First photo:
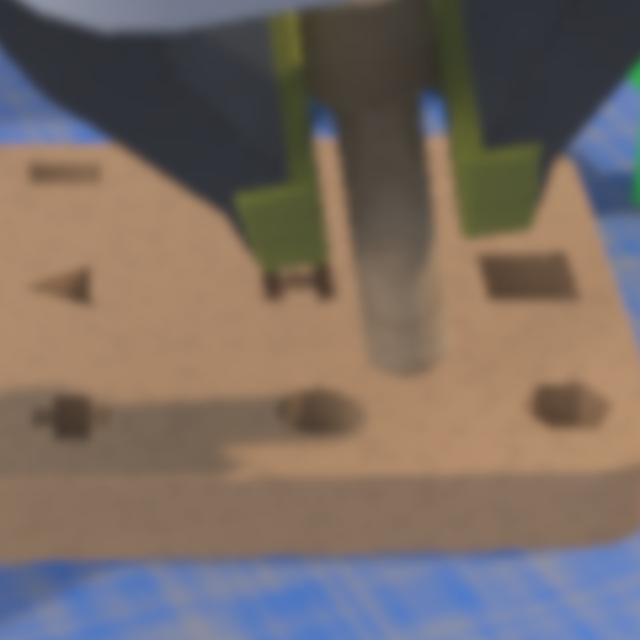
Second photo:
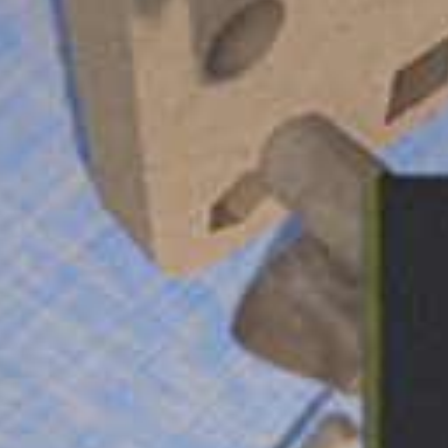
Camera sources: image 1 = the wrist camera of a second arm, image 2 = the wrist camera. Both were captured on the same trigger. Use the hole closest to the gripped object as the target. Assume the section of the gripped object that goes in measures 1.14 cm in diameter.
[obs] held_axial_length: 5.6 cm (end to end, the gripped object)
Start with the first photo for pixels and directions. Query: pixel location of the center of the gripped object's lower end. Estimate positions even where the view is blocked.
[410, 359]

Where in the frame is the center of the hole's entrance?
[319, 411]

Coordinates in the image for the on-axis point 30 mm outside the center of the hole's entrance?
[331, 219]

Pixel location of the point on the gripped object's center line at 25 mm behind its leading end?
[388, 196]

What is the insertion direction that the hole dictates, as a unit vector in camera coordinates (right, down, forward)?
[0.01, 0.75, 0.66]

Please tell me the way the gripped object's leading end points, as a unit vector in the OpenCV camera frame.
[0.19, 0.75, 0.64]

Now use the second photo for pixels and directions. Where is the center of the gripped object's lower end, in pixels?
[287, 148]

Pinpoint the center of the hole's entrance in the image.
[246, 38]

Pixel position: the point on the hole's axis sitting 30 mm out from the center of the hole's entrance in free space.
[426, 216]

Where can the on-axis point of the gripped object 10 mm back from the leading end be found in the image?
[344, 194]

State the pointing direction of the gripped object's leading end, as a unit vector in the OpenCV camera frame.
[-0.68, -0.55, 0.48]

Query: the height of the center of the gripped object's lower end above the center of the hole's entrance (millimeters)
8.5

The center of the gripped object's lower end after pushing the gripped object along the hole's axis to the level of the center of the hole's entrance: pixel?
[242, 102]

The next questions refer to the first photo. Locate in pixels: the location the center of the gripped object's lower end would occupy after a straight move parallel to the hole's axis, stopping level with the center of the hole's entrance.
[405, 411]

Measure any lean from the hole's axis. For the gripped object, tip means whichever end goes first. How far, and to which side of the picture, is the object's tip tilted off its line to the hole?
11° to the right

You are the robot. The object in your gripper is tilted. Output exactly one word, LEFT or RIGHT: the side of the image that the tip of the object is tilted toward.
RIGHT

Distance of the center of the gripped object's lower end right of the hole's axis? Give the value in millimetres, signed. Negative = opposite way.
11.7

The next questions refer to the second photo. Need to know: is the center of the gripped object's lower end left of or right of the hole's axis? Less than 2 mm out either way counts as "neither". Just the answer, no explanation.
left

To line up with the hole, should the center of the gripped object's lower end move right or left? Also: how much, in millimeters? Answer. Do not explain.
5.6 mm right
